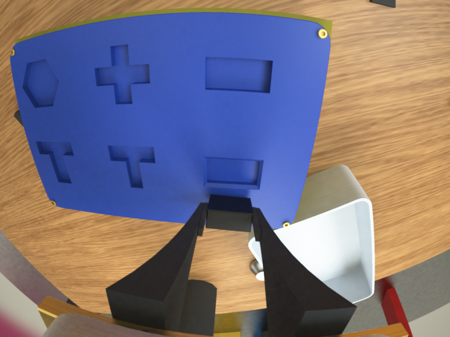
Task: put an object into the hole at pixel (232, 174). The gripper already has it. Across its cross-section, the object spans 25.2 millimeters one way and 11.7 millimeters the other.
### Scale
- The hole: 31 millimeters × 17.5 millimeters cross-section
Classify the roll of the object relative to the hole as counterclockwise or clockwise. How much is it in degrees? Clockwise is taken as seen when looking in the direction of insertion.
clockwise, 3°
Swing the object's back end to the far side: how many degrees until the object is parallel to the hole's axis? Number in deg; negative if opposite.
+17
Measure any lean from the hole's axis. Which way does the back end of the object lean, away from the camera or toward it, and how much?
Toward the camera, 17 degrees.
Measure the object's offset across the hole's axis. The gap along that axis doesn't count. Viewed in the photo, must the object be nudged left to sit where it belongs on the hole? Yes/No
No
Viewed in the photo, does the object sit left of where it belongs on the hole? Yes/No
Yes
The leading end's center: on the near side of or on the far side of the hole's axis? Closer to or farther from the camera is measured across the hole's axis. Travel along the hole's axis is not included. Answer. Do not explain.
far side
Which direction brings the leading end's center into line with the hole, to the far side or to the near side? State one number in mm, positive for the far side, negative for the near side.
-21.1
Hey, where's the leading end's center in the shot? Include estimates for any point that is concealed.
[229, 204]
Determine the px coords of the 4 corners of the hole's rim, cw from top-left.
[206, 159], [259, 162], [256, 187], [206, 184]
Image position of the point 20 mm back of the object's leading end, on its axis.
[229, 217]
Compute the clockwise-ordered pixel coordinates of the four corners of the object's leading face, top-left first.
[211, 194], [249, 198], [246, 213], [210, 209]
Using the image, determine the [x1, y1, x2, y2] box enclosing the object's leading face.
[210, 194, 249, 213]
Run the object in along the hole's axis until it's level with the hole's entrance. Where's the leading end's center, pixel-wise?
[229, 201]
